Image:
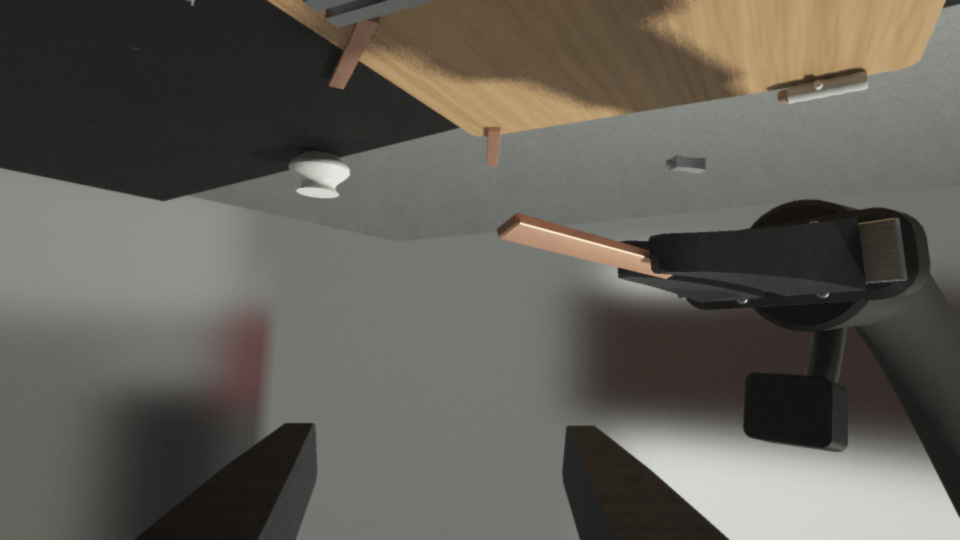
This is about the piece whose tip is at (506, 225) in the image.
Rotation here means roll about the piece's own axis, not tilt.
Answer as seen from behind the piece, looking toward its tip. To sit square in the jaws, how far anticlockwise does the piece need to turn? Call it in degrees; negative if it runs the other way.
20.8

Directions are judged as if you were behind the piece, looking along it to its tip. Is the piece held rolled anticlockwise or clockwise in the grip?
Clockwise
